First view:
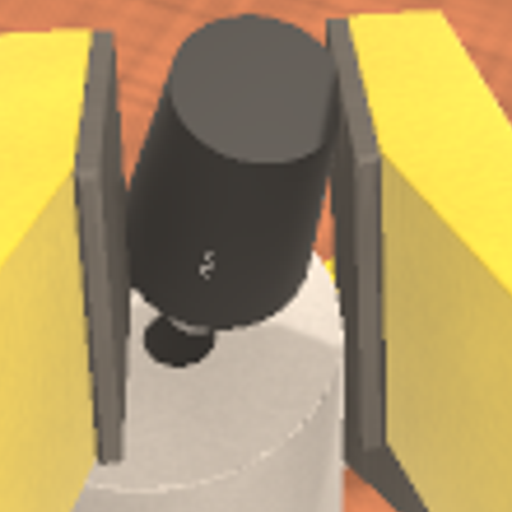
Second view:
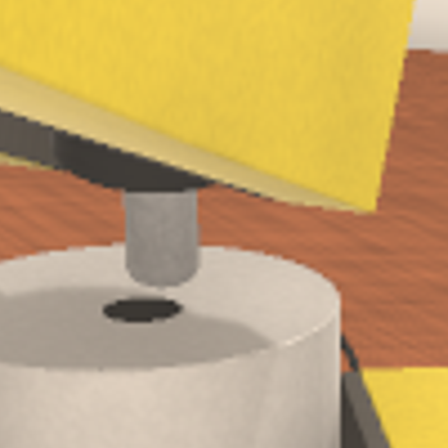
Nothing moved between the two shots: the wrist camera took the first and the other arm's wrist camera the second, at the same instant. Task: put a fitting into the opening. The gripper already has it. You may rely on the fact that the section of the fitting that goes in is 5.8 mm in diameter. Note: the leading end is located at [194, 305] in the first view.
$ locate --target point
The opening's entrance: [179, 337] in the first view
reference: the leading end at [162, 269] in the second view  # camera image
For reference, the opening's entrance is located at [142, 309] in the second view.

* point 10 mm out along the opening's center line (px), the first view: [173, 265]
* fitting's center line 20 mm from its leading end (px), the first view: [227, 191]
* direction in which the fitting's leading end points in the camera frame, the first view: [-0.15, 0.57, 0.81]
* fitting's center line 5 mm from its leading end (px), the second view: [161, 215]
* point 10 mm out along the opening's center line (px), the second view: [137, 189]
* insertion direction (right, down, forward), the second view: [0.04, 0.93, 0.35]
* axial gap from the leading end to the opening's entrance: 3.4 mm
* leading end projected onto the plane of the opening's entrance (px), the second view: [164, 309]
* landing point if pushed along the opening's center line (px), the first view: [196, 329]
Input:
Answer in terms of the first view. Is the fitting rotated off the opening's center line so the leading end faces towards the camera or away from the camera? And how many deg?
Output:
13 degrees away
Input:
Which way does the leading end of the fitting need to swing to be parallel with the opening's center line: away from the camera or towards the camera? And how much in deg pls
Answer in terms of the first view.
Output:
13 degrees towards
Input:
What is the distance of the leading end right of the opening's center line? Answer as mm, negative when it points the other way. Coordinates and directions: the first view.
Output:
1.6
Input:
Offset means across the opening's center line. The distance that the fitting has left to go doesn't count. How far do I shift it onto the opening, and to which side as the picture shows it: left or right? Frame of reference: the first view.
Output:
1.6 mm to the left
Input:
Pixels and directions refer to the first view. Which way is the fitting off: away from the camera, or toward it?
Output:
away
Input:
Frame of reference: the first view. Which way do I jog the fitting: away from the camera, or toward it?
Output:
toward
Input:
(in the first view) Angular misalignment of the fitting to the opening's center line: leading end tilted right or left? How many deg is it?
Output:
10 degrees left
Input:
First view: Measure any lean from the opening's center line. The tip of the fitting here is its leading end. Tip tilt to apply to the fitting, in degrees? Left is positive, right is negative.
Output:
-10°
